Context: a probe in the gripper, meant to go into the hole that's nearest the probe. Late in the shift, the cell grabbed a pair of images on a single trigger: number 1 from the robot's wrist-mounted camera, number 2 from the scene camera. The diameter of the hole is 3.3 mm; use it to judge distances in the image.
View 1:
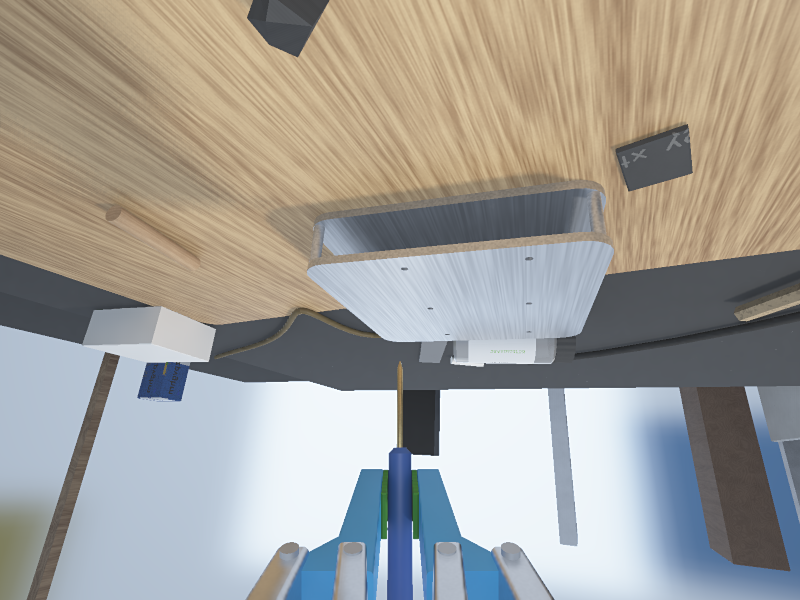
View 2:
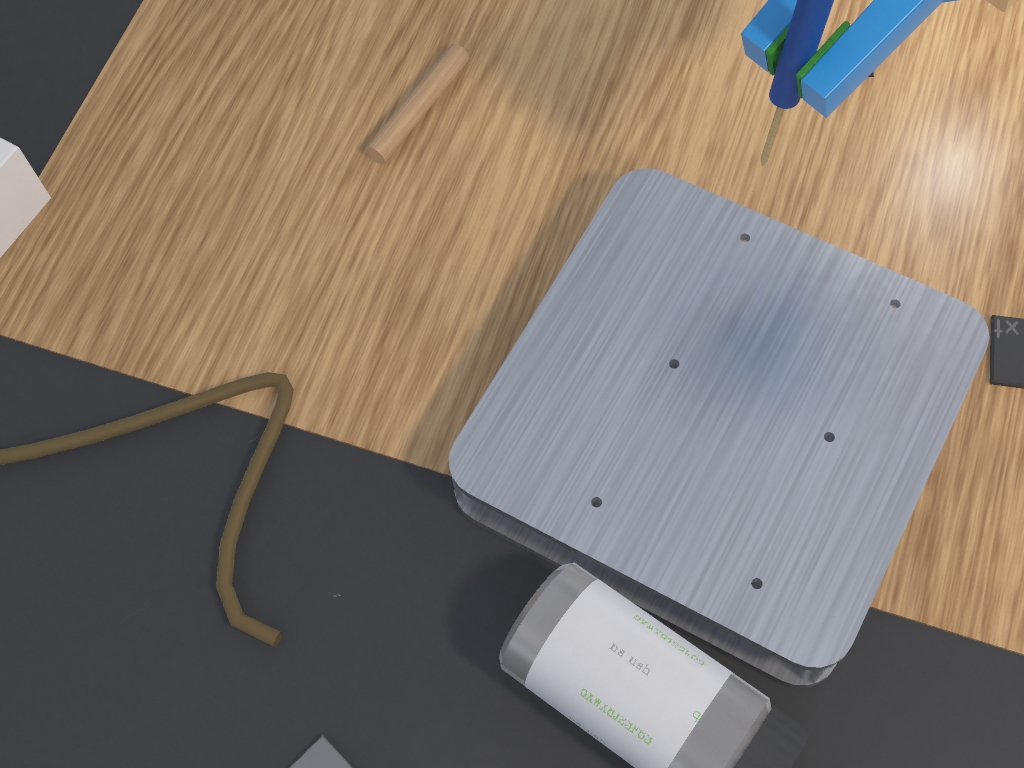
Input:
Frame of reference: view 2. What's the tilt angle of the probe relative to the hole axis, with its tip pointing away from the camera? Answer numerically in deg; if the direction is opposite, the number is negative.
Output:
1
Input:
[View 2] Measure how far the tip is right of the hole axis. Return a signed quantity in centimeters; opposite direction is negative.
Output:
0.00
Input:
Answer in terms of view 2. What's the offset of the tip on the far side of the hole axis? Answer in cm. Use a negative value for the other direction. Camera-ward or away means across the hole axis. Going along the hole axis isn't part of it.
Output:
-0.02
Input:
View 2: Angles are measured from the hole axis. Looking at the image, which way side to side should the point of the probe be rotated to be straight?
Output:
Right
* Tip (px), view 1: [399, 360]
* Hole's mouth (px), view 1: [404, 268]
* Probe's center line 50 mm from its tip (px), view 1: [399, 500]
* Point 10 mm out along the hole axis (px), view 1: [403, 290]
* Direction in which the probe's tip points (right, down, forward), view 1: [0.00, -0.93, 0.36]
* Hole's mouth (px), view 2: [744, 237]
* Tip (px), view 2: [762, 165]
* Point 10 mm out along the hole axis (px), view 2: [748, 221]
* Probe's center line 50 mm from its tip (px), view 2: [796, 59]
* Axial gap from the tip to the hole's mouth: 4.04 cm
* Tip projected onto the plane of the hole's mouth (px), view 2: [744, 238]
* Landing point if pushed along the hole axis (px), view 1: [404, 269]
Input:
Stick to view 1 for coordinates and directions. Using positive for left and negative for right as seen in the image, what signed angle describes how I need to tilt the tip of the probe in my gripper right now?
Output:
-3°
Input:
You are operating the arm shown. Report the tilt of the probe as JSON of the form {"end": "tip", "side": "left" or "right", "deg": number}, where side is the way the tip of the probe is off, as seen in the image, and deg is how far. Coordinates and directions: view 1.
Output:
{"end": "tip", "side": "left", "deg": 3}
